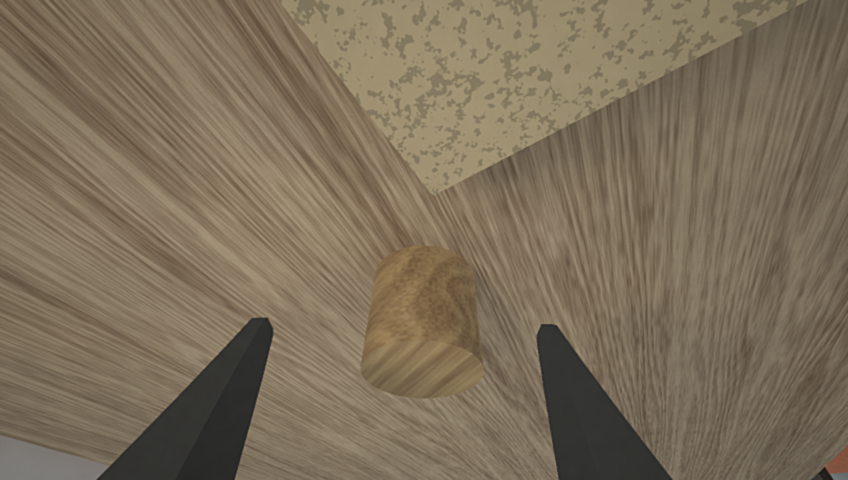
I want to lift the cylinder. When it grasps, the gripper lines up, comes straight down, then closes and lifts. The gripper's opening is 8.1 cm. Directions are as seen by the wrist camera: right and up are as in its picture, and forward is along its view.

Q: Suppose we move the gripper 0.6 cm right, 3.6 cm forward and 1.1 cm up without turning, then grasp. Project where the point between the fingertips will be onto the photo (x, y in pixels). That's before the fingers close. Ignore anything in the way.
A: (425, 277)

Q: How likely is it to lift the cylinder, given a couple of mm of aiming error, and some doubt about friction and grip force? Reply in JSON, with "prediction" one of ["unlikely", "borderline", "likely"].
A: {"prediction": "likely"}

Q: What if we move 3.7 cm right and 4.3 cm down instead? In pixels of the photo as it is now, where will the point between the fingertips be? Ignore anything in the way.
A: (526, 469)

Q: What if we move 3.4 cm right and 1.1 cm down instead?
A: (518, 363)

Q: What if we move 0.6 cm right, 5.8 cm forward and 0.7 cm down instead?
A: (424, 311)

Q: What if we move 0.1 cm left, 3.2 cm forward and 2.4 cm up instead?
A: (406, 245)

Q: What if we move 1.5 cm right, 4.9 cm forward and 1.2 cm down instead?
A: (444, 325)

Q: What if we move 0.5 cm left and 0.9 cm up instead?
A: (389, 296)

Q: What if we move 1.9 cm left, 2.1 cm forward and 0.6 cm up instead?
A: (354, 295)
